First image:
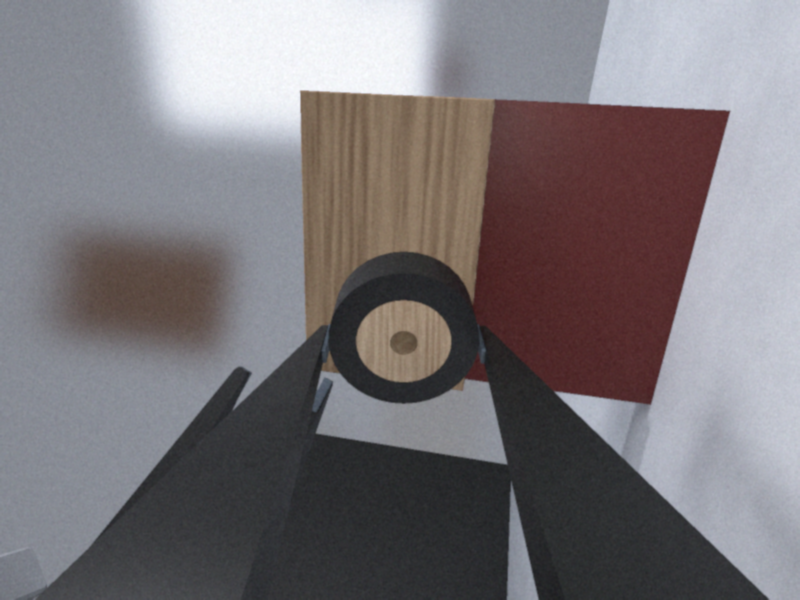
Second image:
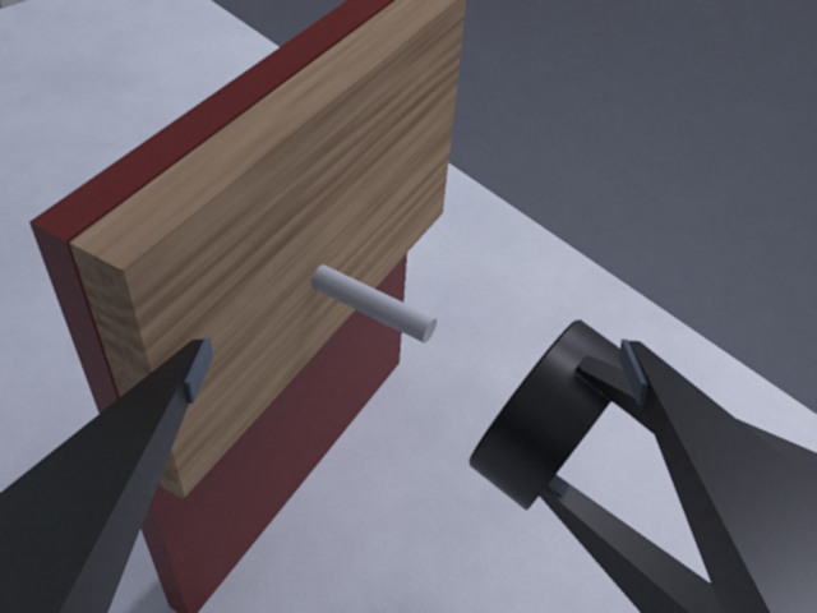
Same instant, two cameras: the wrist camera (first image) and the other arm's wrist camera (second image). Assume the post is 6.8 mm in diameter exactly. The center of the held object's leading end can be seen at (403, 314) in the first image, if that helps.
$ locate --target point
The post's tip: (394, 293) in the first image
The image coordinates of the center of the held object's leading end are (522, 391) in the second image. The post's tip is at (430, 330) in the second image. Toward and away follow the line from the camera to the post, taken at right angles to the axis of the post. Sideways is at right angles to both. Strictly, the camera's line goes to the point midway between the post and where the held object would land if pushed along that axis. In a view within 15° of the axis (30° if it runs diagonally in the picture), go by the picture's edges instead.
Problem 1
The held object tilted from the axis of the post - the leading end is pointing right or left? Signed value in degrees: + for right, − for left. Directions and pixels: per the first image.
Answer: -12
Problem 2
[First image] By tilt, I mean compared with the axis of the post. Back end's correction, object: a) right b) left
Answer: b
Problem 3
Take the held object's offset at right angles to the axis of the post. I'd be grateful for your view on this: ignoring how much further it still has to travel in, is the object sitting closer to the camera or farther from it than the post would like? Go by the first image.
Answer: closer
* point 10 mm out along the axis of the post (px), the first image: (388, 302)
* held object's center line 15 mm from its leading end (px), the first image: (403, 337)
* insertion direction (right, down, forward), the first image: [0.19, -0.36, 0.92]
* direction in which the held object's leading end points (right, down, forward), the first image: [0.00, -0.46, 0.89]
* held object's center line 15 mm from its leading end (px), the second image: (572, 428)
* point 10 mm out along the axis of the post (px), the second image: (465, 347)
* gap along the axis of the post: 26.0 mm
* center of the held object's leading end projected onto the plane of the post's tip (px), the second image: (432, 346)
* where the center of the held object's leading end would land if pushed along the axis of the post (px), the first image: (416, 290)
